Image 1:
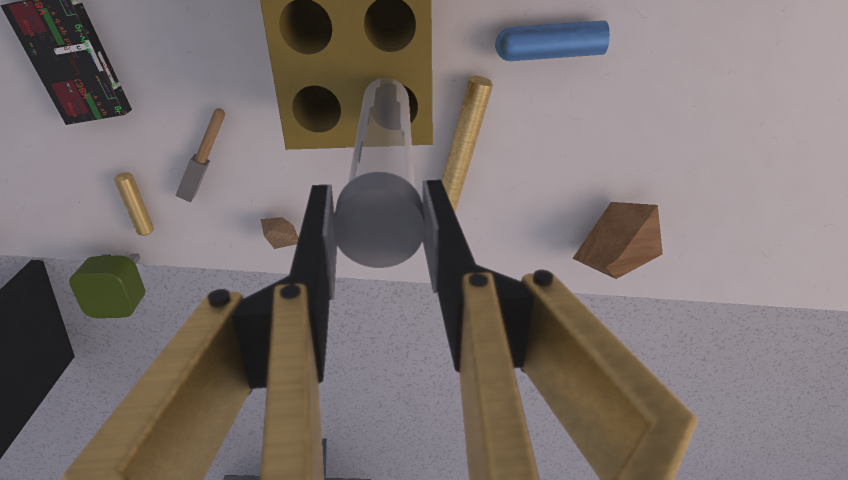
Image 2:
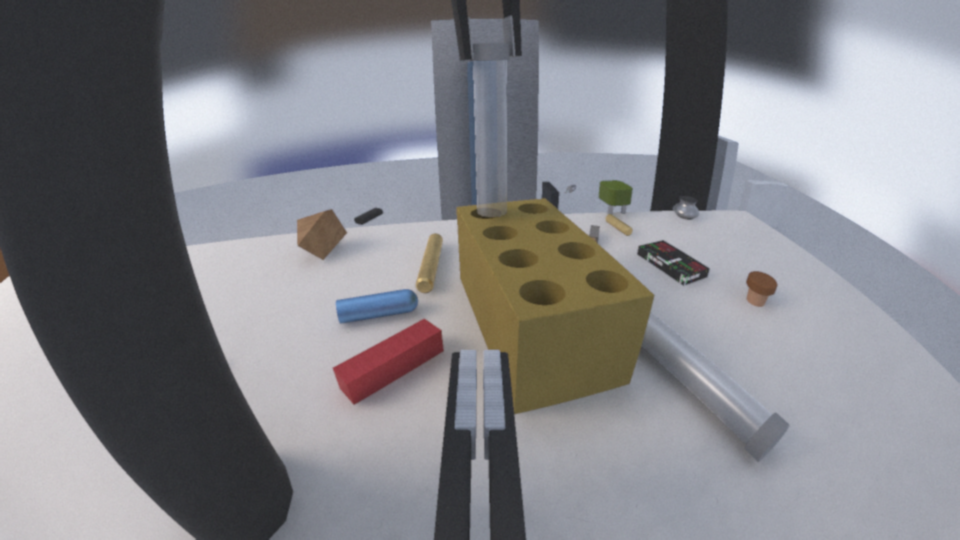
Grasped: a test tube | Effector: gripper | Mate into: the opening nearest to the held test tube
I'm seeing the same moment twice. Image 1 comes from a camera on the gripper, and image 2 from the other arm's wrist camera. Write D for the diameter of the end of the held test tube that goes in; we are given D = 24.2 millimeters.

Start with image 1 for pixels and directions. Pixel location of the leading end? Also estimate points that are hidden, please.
(386, 100)

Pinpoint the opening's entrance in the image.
(394, 107)

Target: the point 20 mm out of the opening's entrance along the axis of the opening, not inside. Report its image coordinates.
(394, 119)

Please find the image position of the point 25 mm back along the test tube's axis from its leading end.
(385, 115)

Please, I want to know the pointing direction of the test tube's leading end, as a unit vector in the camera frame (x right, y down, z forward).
[-0.04, -0.53, 0.84]

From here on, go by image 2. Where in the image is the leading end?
(492, 212)

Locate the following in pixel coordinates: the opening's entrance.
(486, 213)

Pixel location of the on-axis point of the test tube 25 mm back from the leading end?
(491, 183)

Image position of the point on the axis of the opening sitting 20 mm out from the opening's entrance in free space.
(485, 190)

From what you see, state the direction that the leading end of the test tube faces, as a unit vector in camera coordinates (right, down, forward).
[0.02, 0.87, 0.49]

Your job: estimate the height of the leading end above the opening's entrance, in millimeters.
2

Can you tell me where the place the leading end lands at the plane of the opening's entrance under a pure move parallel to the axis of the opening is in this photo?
(492, 214)

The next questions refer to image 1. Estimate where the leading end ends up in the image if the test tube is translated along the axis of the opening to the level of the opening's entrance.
(386, 99)

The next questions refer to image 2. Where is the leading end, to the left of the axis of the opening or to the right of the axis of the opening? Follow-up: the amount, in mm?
5 mm right

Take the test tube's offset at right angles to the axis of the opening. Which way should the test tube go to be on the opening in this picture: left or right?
left

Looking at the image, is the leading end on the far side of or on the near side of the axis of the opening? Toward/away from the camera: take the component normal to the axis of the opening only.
near side

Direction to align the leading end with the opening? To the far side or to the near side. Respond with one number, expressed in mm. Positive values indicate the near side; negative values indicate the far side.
-3
